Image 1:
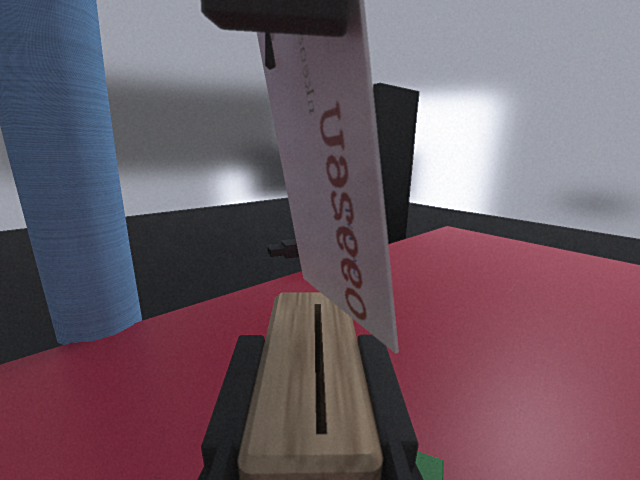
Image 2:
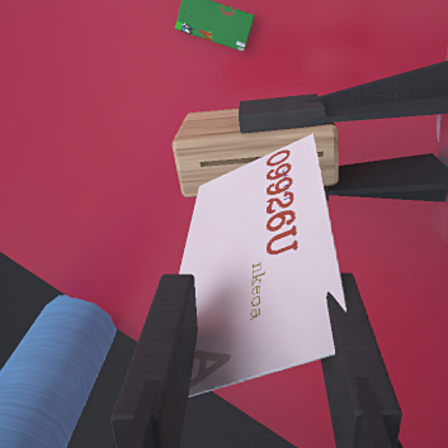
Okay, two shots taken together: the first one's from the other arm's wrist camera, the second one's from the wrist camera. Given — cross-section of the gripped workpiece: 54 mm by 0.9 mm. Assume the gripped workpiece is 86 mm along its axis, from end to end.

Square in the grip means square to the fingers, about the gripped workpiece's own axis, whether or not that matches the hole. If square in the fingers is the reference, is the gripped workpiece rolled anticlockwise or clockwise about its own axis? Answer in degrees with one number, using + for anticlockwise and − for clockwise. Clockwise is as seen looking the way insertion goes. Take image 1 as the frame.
+30
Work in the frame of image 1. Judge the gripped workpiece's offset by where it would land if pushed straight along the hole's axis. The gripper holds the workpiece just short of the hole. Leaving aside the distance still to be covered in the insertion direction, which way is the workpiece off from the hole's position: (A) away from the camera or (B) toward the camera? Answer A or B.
A
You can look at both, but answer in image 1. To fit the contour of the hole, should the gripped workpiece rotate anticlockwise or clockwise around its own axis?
clockwise
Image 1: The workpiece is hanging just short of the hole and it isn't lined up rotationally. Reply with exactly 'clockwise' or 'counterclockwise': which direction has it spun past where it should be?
counterclockwise
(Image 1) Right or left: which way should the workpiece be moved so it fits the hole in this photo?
left
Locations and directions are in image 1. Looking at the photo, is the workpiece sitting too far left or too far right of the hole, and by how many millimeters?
Too far right, 5.7 mm
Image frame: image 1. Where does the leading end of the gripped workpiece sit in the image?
(339, 306)
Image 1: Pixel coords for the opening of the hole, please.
(319, 351)
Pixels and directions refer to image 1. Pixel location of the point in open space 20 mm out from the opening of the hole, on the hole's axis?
(319, 293)
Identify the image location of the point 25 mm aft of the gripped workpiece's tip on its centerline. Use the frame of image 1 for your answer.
(326, 226)
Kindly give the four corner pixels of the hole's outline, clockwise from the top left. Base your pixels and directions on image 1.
(314, 304), (320, 304), (327, 434), (316, 434)
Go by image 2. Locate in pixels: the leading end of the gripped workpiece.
(254, 161)
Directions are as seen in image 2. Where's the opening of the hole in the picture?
(261, 159)
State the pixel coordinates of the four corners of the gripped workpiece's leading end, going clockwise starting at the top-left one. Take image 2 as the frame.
(202, 184), (310, 134), (311, 136), (203, 186)
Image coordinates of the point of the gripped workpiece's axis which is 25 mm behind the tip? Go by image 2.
(252, 202)
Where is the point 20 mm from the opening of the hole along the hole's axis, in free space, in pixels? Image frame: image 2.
(261, 180)
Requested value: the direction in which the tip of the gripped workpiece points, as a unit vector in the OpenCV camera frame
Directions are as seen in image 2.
[0.00, -0.54, 0.84]
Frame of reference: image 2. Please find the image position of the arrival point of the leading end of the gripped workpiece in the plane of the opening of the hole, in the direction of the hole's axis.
(254, 147)
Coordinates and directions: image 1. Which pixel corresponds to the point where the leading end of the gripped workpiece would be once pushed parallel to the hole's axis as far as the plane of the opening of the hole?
(337, 345)
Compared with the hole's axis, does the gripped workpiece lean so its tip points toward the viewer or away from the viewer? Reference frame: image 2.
toward
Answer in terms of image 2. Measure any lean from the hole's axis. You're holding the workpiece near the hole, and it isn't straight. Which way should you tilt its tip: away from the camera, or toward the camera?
away
